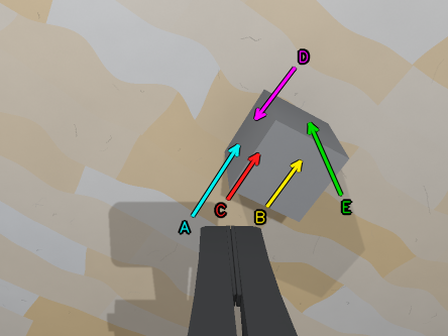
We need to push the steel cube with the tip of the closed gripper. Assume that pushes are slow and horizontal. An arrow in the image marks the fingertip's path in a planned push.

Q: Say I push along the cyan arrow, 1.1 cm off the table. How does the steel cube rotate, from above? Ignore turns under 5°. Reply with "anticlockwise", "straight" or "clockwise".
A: clockwise
